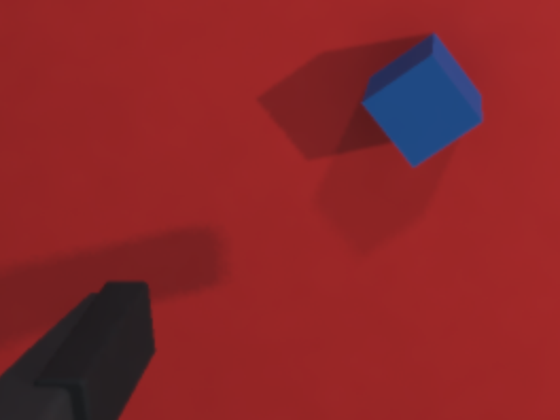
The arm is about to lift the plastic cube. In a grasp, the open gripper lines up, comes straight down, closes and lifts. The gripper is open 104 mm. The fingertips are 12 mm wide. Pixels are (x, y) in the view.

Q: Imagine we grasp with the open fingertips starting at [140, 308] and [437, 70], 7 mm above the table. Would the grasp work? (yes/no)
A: no
